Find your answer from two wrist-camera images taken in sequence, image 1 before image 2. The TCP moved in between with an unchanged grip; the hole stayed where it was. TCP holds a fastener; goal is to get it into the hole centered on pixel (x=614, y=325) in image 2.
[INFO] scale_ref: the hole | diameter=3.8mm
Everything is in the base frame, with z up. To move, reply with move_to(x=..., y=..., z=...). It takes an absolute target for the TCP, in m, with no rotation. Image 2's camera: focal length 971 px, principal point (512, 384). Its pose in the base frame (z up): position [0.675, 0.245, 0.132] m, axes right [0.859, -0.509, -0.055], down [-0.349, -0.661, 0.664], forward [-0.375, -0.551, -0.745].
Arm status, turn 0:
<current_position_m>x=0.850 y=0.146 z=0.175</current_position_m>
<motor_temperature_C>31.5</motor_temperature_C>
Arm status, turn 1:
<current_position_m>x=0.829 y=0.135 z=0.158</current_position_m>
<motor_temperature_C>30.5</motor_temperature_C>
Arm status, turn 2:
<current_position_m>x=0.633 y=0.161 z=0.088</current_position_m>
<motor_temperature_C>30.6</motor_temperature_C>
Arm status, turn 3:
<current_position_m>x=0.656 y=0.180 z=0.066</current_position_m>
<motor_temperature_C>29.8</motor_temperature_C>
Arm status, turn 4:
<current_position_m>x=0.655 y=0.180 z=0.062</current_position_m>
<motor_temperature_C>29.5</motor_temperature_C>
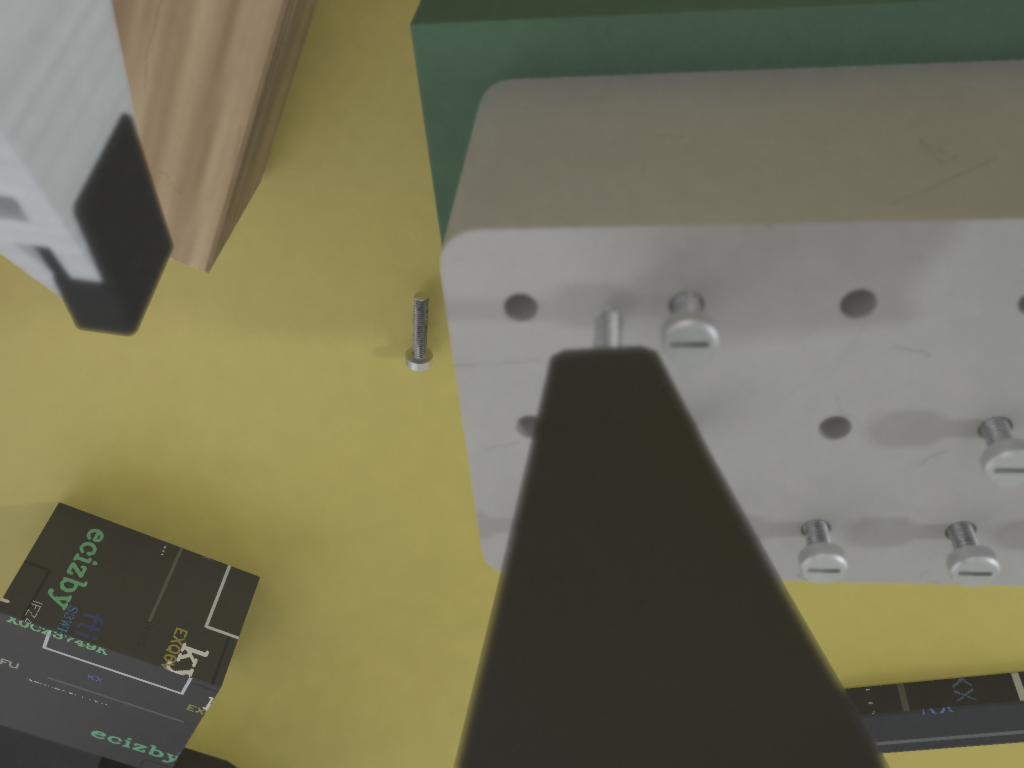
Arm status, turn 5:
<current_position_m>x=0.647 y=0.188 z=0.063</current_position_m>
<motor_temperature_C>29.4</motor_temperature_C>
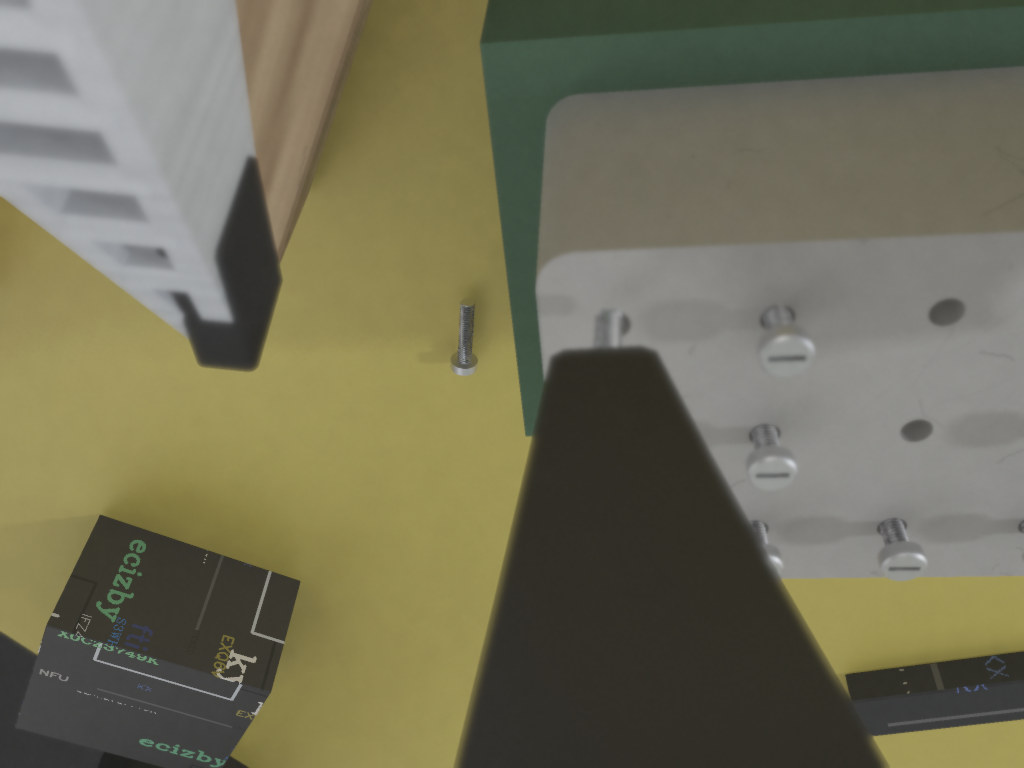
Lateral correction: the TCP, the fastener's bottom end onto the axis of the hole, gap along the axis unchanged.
move_to(x=0.646, y=0.185, z=0.063)
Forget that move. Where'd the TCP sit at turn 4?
x=0.655 y=0.180 z=0.062
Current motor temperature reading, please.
29.4 C
